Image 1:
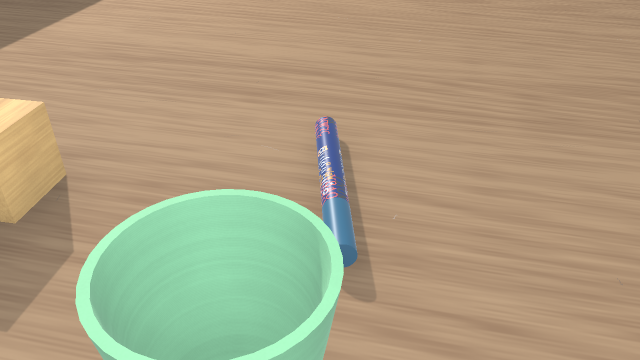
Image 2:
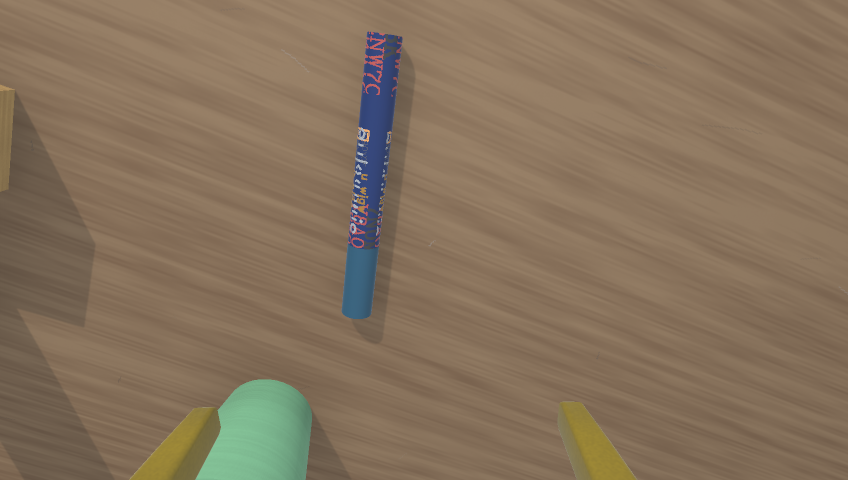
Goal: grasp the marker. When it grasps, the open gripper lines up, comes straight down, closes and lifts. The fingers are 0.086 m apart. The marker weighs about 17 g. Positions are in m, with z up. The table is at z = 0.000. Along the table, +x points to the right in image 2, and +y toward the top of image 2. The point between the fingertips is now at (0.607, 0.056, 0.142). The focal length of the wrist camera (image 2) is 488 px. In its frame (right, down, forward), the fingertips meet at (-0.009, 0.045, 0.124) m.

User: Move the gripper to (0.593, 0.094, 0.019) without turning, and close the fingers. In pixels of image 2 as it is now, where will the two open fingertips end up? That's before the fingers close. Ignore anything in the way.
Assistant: (280, 166) and (466, 163)

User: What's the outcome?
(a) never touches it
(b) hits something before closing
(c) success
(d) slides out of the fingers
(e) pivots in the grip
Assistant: a

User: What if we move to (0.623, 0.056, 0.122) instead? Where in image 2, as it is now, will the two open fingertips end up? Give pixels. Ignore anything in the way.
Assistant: (299, 371) and (594, 366)

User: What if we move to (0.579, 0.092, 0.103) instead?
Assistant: (159, 232) and (443, 228)

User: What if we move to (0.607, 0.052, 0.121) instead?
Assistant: (248, 381) and (538, 376)

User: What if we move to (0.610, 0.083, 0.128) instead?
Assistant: (234, 296) and (563, 291)

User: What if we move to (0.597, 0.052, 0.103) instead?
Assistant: (237, 345) and (496, 341)

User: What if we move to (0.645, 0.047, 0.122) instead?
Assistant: (377, 393) and (664, 389)
